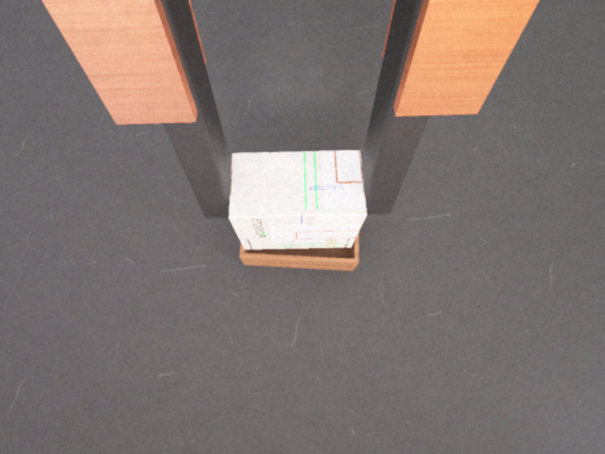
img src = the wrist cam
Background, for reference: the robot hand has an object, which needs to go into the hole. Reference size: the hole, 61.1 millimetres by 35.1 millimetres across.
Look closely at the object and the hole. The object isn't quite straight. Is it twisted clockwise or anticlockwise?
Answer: anticlockwise
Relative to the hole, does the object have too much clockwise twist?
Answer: No.
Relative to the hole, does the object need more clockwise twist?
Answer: Yes.
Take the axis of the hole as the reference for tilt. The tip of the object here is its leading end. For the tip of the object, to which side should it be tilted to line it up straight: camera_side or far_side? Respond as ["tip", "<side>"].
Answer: ["tip", "far_side"]
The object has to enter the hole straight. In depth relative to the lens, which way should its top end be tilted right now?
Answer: Toward the lens
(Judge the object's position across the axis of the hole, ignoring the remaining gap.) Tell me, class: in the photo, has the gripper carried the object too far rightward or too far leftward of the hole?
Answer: It has carried it too far leftward.
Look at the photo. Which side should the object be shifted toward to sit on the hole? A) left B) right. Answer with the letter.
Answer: B
